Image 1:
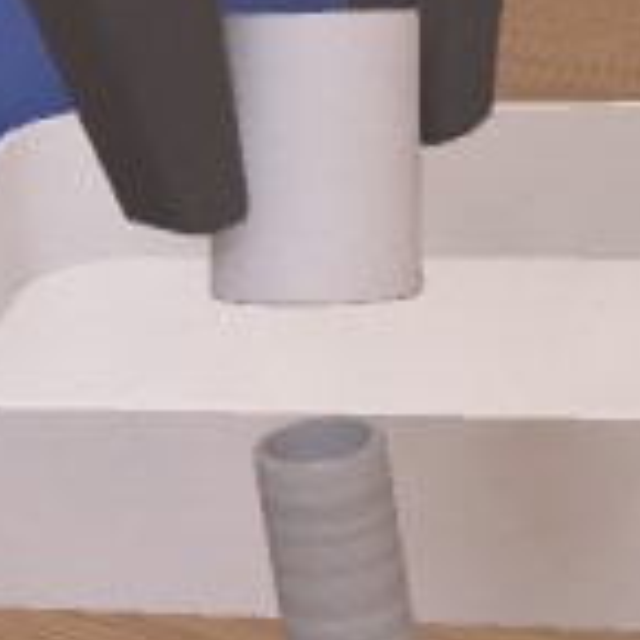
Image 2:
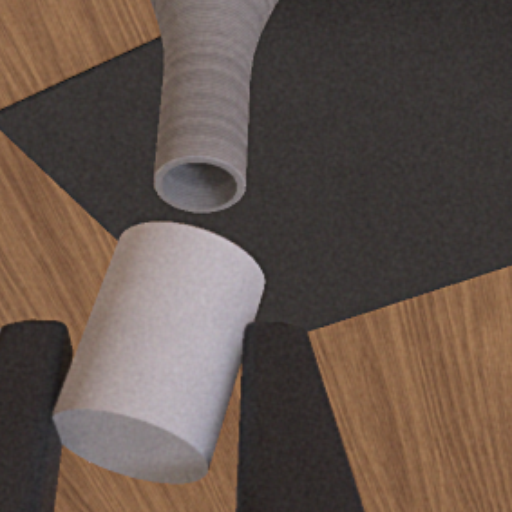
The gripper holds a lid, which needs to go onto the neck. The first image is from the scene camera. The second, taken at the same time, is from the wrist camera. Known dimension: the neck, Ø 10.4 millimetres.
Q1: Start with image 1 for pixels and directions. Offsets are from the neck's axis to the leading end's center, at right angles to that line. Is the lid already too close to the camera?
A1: Yes
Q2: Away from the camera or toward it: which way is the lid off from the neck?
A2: toward
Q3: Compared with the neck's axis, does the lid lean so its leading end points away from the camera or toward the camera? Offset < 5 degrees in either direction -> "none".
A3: toward
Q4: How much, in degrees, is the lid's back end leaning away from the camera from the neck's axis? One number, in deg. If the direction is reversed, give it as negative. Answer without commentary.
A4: +12
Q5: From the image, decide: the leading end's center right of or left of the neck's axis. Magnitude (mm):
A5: right, 1.7 mm
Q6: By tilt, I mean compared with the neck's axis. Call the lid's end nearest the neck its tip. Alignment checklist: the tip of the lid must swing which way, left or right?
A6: right
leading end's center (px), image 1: (316, 295)
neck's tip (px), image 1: (317, 440)
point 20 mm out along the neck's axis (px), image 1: (277, 197)
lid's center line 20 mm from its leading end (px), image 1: (310, 32)
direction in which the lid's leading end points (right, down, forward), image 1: [0.03, 0.99, 0.10]
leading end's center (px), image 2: (192, 262)
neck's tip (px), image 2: (199, 186)
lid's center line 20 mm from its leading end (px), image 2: (133, 434)
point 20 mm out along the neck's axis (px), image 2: (189, 337)
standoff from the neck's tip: 12.5 mm
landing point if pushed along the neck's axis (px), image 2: (198, 170)
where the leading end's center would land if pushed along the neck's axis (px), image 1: (340, 447)
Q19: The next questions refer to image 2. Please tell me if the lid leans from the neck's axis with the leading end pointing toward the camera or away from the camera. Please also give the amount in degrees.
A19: toward, 6 degrees
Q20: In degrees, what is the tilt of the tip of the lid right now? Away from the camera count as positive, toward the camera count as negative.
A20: -6°
